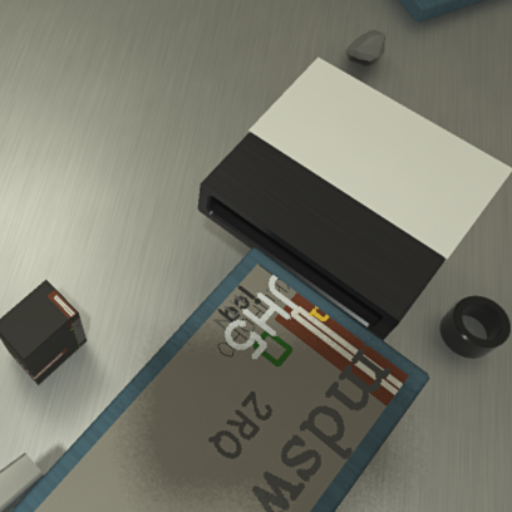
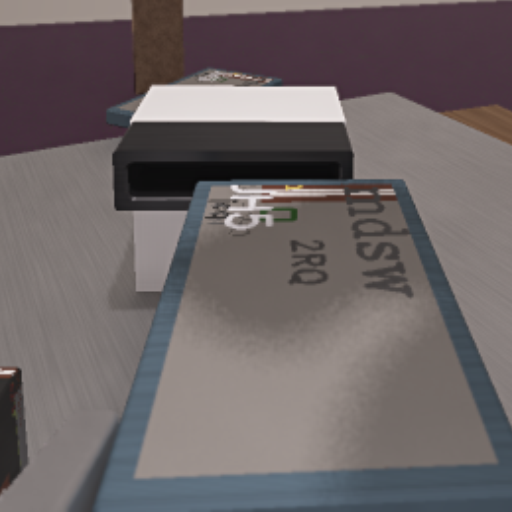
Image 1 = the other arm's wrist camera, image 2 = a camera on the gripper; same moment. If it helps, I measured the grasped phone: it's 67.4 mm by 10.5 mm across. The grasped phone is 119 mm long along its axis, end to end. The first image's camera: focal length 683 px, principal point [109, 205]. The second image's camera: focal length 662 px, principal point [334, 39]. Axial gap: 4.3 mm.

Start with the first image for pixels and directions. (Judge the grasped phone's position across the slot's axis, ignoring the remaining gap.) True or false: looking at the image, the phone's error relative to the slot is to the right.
True
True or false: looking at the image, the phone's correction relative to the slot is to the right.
False
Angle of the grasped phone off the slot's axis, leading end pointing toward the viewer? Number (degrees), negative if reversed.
-1
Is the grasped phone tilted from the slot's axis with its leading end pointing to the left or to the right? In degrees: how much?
1 degree right
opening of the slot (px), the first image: [288, 260]
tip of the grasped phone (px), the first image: [334, 312]
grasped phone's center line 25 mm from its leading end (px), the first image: [289, 367]
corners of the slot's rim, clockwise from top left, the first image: [209, 195], [383, 317], [372, 329], [207, 211]
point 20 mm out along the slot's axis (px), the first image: [253, 302]
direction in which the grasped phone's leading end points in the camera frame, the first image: [0.68, -0.65, 0.34]
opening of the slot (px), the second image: [235, 180]
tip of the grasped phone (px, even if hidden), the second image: [301, 193]
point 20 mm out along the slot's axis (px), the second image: [231, 209]
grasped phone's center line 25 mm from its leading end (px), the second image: [303, 230]
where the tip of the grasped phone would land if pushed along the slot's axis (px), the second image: [301, 188]
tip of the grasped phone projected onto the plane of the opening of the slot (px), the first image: [342, 302]
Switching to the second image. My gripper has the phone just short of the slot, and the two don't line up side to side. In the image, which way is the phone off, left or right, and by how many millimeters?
Right, 21.7 mm
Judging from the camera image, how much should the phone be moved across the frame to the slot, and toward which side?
21.7 mm toward the left
